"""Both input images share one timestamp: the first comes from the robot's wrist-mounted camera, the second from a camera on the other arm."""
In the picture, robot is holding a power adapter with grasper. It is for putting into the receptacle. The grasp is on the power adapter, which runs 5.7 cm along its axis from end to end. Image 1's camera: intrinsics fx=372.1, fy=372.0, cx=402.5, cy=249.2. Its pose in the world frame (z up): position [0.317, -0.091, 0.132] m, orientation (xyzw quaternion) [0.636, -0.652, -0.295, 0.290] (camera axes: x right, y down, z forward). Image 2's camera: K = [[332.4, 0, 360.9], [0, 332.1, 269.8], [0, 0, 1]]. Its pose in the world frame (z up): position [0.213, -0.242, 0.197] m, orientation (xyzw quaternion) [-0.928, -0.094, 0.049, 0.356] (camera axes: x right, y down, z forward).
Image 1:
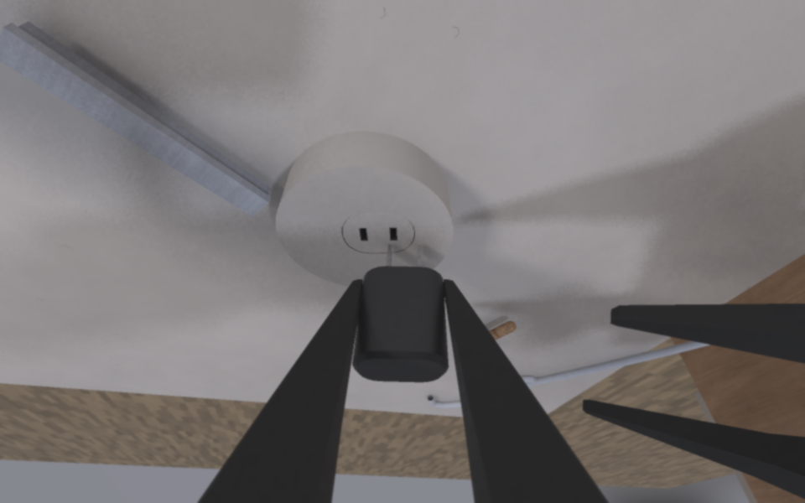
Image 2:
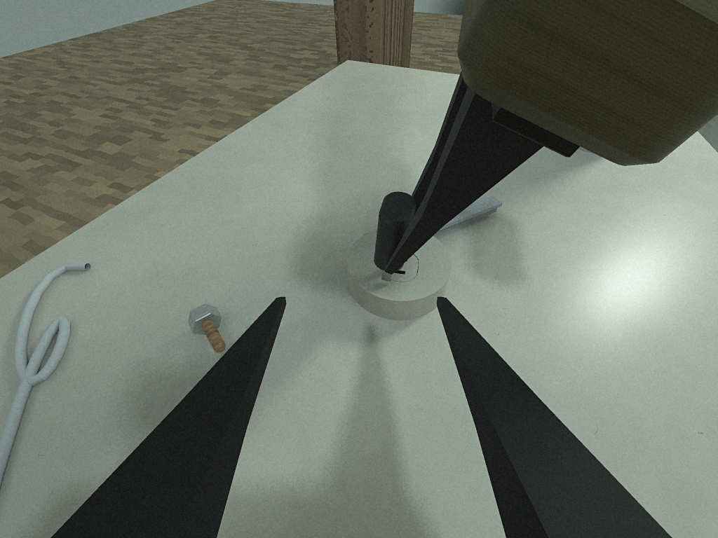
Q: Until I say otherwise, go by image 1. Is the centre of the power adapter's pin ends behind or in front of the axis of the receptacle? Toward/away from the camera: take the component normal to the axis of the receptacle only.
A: behind
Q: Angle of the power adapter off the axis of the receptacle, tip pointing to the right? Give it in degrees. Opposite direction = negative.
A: 2
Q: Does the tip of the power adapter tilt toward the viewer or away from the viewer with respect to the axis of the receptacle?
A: away
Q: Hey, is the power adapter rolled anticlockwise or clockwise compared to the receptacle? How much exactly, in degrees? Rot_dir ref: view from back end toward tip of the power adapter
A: clockwise, 1°
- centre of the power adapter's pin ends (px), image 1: (404, 249)
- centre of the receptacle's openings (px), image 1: (378, 234)
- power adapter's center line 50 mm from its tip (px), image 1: (400, 351)
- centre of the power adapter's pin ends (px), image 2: (387, 273)
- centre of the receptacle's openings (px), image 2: (400, 265)
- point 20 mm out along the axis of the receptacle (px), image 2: (402, 245)
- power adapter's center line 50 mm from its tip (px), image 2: (396, 215)
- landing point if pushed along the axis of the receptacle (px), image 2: (387, 275)
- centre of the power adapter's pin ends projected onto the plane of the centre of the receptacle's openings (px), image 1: (404, 246)
